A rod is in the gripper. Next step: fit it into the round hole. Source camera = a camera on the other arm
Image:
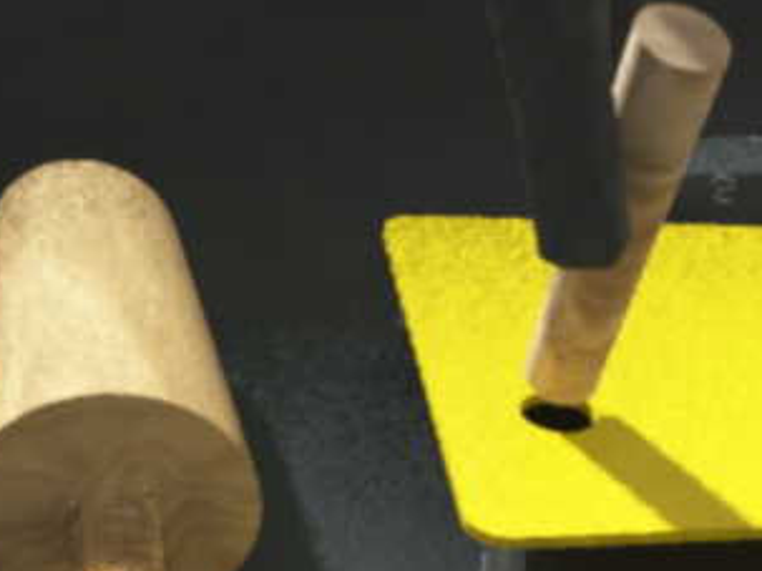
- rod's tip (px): (561, 375)
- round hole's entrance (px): (558, 412)
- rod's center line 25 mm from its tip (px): (610, 239)
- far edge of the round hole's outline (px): (560, 392)
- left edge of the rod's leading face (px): (523, 365)
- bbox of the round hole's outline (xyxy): [518, 391, 596, 433]
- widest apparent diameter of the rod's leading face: 77 px
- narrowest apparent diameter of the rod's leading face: 57 px
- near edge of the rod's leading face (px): (555, 403)
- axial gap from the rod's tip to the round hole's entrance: 4.1 mm
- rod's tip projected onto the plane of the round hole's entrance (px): (557, 401)

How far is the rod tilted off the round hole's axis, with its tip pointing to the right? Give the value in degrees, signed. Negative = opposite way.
-8

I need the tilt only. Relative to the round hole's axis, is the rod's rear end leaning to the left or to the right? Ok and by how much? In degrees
right, 8°

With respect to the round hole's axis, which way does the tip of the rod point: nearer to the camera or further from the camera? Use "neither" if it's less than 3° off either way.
further

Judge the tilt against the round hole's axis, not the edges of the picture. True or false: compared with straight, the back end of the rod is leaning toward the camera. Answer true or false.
true

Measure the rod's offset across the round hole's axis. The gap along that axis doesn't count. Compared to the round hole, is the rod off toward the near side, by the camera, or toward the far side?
Toward the far side, 2.6 mm.
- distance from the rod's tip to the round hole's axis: 2.6 mm
